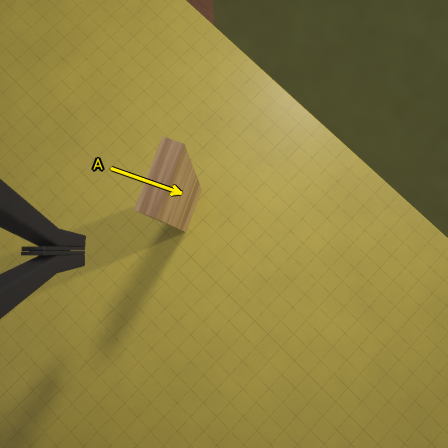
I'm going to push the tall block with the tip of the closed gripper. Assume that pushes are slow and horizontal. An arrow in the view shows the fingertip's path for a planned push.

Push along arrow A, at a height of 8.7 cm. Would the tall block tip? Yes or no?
Yes
